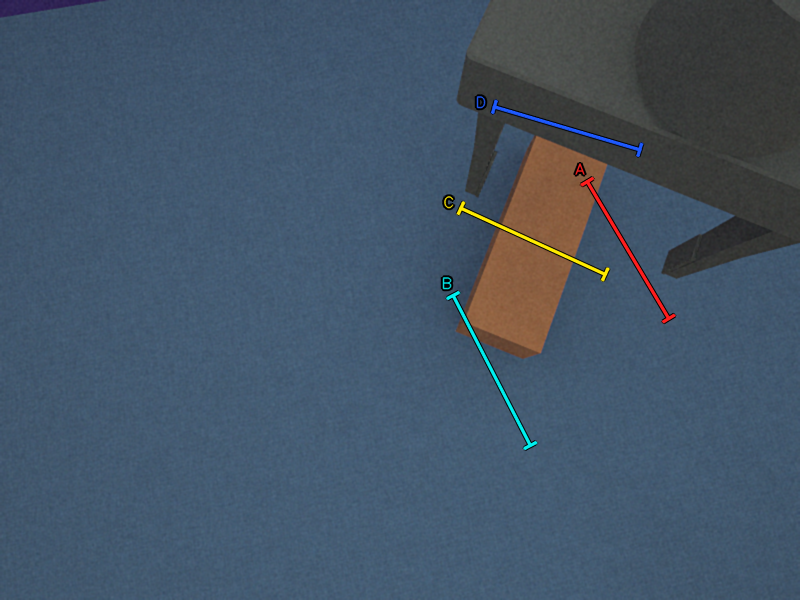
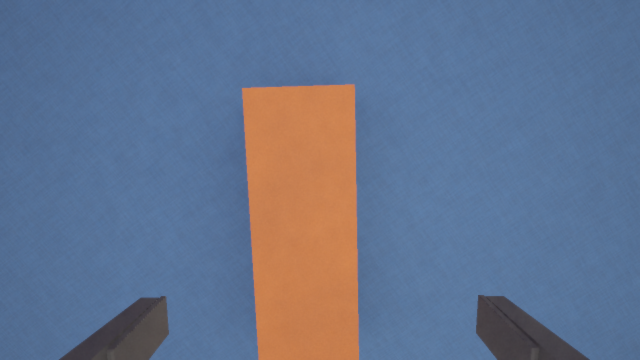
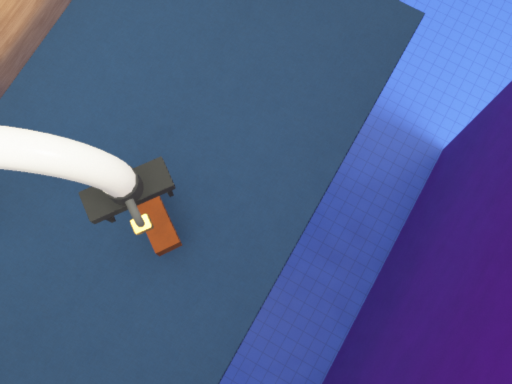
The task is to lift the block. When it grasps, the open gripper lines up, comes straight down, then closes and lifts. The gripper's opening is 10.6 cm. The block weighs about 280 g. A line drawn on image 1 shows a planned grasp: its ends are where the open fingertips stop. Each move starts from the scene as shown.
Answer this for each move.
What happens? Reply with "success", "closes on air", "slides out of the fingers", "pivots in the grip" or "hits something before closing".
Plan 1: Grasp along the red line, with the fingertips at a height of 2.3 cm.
hits something before closing
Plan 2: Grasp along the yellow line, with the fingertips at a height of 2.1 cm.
success
